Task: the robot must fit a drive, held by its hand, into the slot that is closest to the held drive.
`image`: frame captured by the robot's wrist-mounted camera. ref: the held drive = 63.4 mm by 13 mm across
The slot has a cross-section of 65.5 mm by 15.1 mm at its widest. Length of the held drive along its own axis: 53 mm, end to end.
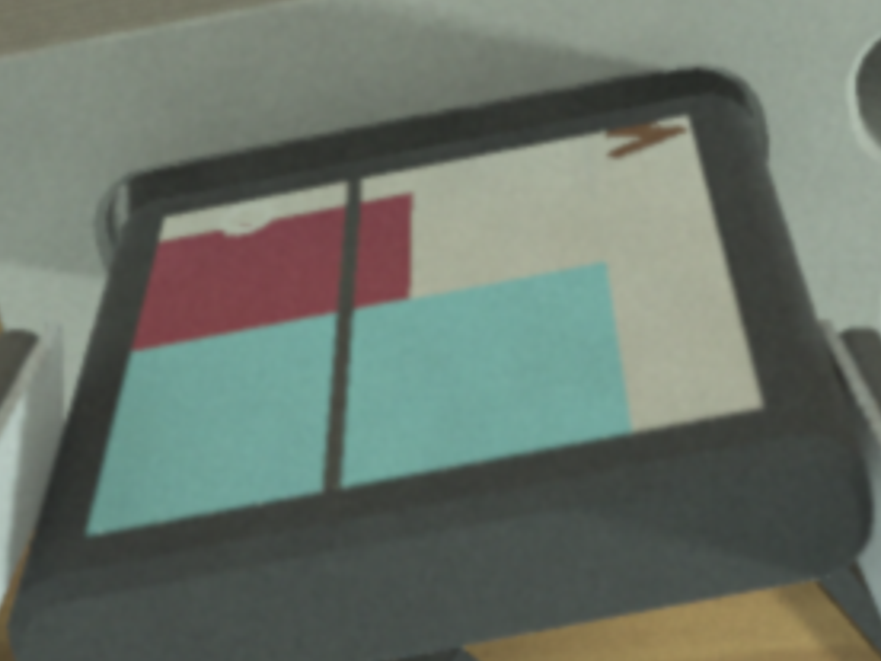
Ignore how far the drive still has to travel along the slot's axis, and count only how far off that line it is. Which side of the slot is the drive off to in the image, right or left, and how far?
Right, 0.8 mm
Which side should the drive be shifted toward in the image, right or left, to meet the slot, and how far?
Left, 0.8 mm
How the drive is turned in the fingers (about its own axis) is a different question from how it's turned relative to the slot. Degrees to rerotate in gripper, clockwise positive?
+12°
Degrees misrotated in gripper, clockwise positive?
-12°
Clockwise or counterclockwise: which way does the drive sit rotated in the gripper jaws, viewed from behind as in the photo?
Counterclockwise
